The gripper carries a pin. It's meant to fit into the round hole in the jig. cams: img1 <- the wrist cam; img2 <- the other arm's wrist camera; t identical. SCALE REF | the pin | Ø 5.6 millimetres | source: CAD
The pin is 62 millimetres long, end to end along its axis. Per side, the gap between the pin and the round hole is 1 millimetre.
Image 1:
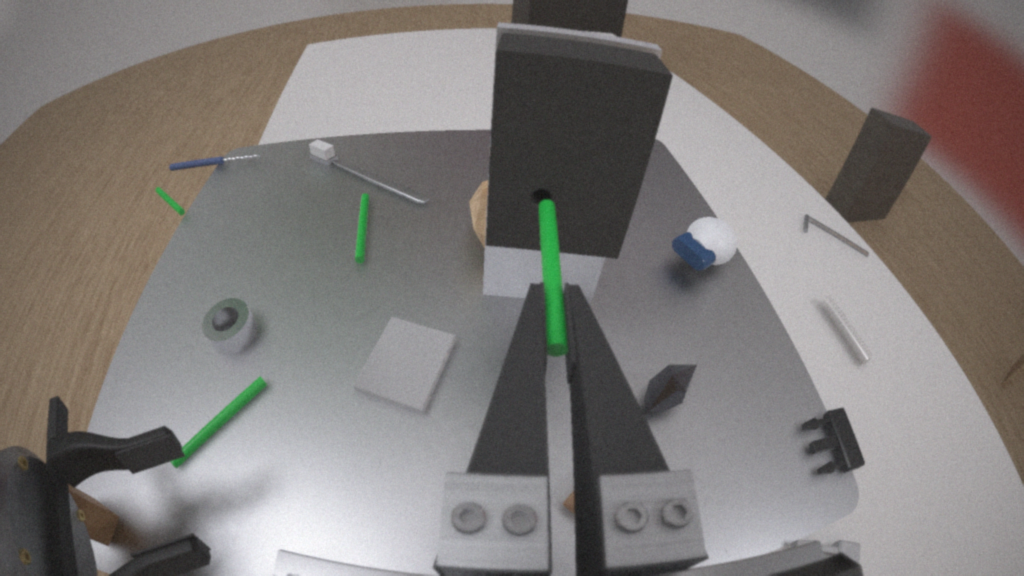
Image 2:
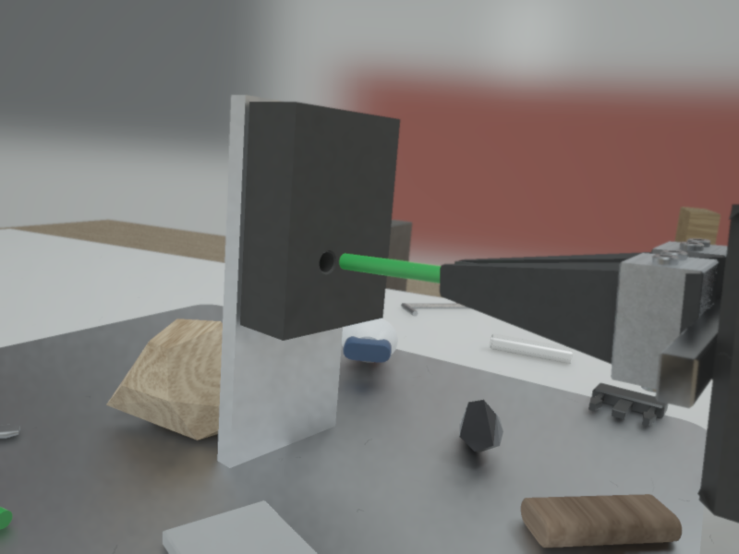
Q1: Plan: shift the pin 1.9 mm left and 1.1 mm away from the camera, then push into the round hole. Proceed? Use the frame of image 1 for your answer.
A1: No. Tilt the pin's tail end 2° left and 3° away from the camera, pivoting on its tip. Then make that move, and slide it straight in.
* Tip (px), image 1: (546, 206)
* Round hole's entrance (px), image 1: (541, 198)
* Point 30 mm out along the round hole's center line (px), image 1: (540, 254)
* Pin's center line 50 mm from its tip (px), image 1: (554, 312)
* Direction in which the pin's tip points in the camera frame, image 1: [0.02, -0.70, 0.72]
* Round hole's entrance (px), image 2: (327, 262)
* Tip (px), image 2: (344, 261)
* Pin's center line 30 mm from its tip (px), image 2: (414, 271)
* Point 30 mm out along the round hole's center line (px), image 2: (393, 277)
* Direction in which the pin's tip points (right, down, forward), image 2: [-0.78, -0.12, 0.61]
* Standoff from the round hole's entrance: 6.4 mm
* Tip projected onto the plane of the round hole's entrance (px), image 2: (331, 258)
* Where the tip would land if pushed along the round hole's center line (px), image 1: (546, 196)

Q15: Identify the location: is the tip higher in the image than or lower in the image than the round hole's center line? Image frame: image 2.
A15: Higher

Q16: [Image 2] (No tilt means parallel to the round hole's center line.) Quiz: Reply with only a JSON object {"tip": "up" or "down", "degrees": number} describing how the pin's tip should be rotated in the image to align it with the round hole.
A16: {"tip": "up", "degrees": 4}

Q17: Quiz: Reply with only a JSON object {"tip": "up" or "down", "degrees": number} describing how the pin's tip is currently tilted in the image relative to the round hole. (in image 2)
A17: {"tip": "down", "degrees": 4}
